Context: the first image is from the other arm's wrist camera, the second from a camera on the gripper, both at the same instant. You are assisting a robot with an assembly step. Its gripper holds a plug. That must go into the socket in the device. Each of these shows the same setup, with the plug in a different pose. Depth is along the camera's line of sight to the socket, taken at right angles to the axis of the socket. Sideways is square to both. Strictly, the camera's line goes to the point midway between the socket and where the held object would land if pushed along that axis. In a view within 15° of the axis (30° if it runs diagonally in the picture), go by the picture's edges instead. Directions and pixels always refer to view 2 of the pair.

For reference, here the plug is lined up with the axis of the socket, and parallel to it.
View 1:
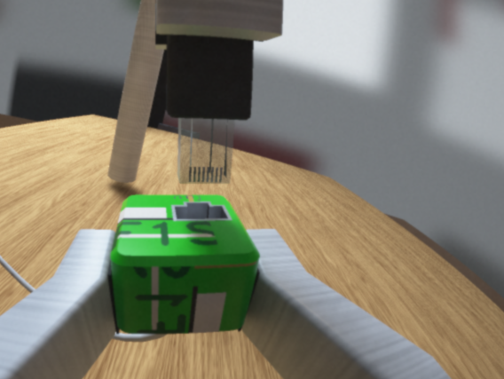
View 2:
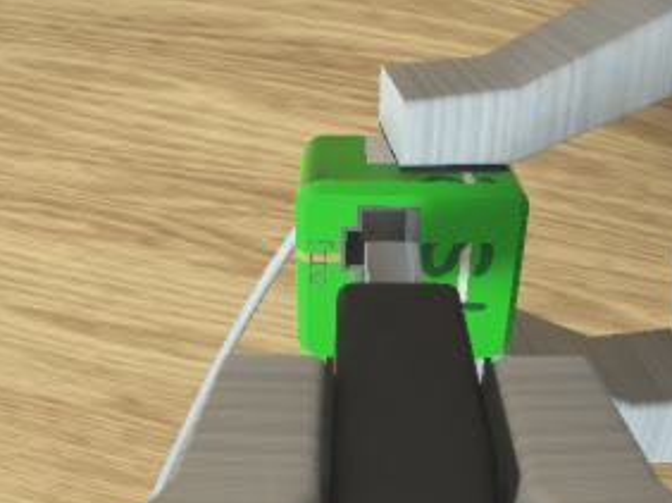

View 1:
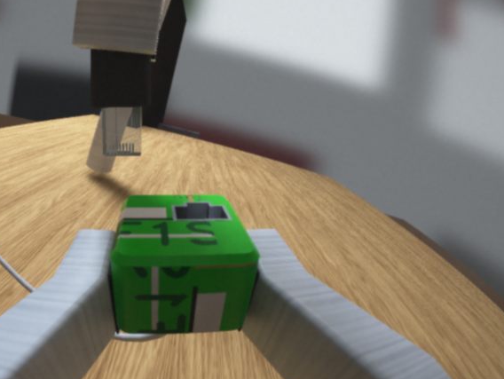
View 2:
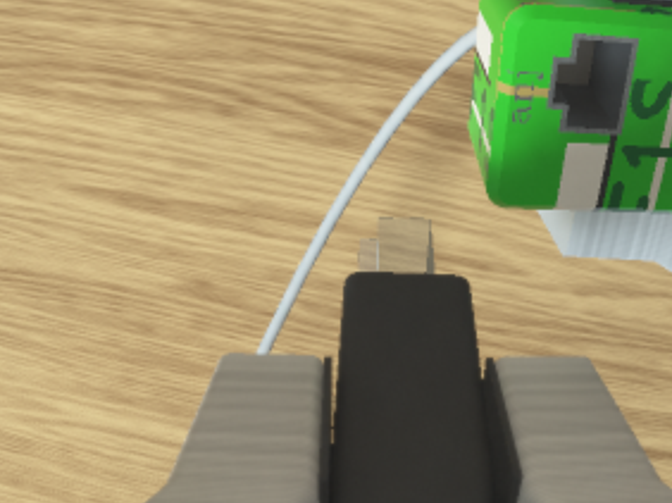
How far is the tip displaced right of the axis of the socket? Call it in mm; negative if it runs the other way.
-31.3
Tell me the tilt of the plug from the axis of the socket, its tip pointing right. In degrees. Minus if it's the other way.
+2
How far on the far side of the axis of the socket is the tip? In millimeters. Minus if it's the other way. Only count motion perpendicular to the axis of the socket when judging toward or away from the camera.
+9.9
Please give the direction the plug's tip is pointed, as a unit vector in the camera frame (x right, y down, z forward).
[0.05, -0.58, 0.81]

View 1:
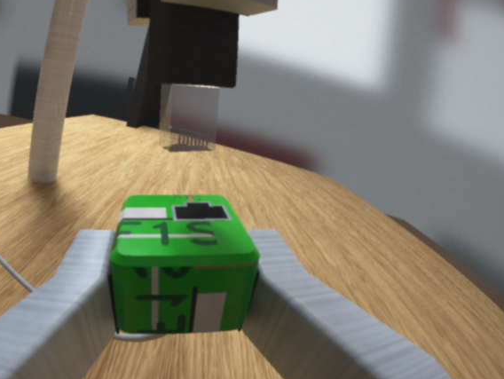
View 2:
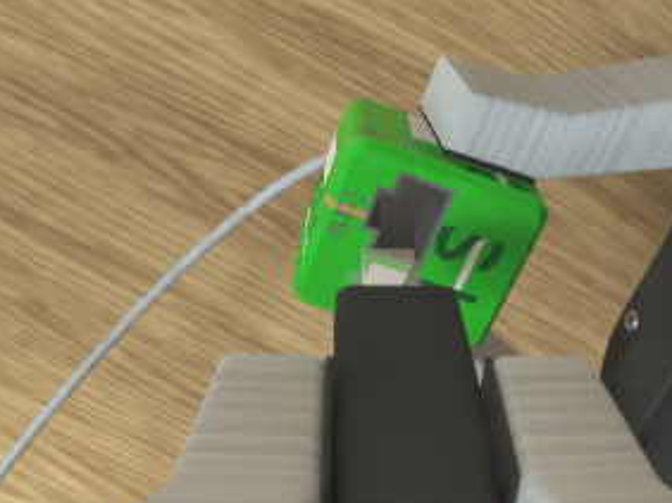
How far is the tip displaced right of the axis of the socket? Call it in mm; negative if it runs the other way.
-4.5
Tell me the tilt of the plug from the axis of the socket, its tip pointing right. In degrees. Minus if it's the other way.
-1
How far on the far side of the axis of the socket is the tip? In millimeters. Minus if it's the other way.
+1.8
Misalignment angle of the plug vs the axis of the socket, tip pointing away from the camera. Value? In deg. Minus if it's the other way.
+2
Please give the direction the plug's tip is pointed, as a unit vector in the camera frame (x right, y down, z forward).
[0.00, -0.44, 0.90]

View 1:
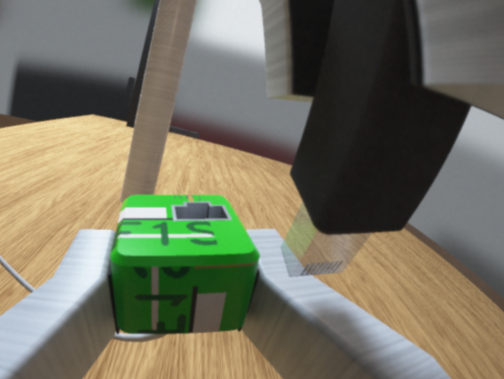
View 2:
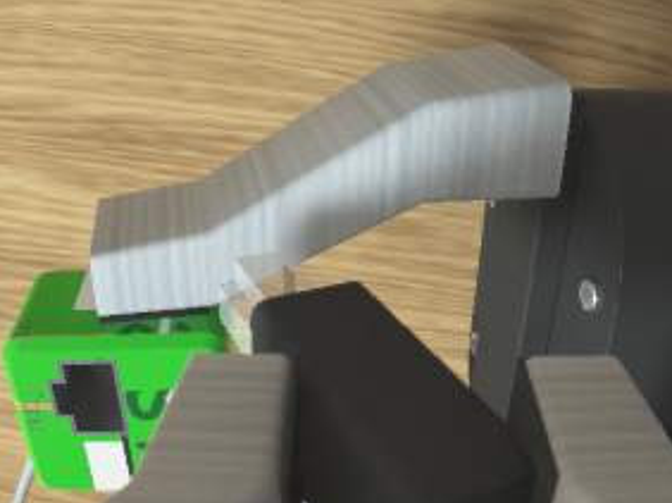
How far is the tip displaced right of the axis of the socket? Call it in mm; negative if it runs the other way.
+20.3
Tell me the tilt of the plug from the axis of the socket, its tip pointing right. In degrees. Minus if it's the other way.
-20
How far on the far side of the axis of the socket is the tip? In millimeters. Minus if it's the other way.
-22.5
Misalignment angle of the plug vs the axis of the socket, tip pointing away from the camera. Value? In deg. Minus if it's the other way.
+5
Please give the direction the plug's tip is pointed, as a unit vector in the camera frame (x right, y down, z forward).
[-0.44, -0.42, 0.79]

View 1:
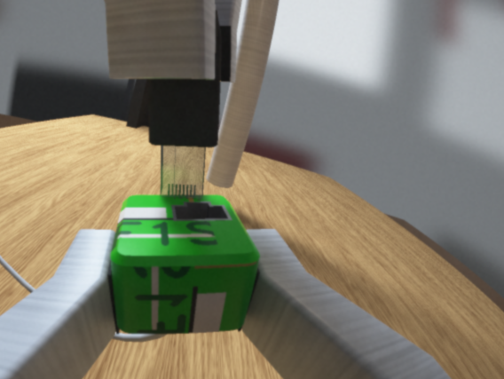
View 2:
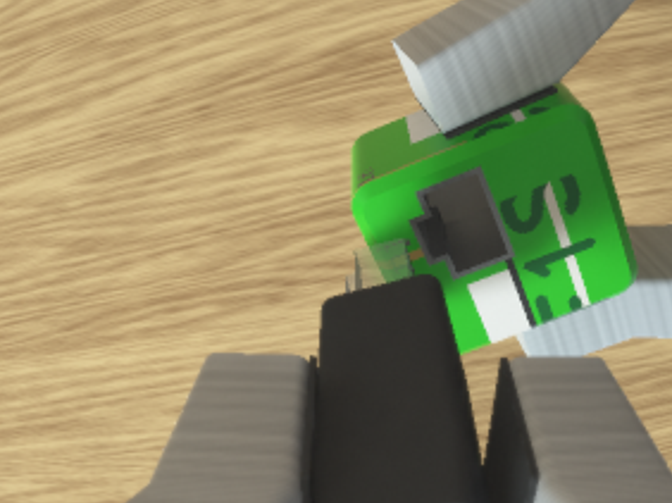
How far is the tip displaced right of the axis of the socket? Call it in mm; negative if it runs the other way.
-11.1
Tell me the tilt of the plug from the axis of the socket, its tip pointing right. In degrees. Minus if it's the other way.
0
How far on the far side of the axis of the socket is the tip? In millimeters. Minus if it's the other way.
+5.9
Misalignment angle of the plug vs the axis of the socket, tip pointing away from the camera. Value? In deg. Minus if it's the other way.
0
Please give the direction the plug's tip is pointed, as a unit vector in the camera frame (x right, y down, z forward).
[0.01, -0.47, 0.88]

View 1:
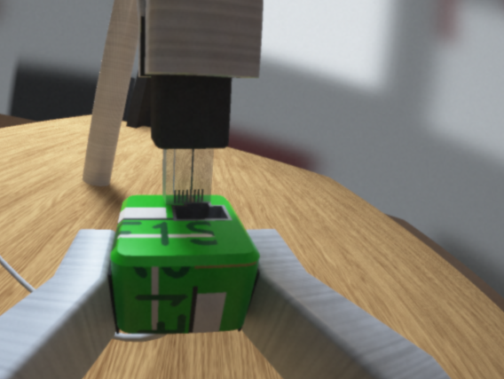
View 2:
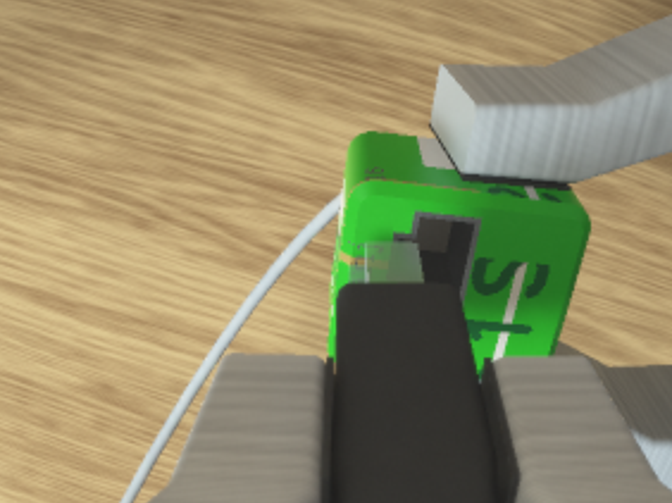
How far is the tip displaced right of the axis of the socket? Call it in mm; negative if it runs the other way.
-6.8
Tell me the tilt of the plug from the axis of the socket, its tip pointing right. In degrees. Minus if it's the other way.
0
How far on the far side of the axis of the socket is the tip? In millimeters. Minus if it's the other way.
+1.2
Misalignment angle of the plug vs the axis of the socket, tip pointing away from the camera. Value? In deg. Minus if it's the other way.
0
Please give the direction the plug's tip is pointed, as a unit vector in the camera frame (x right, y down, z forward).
[0.01, -0.47, 0.88]
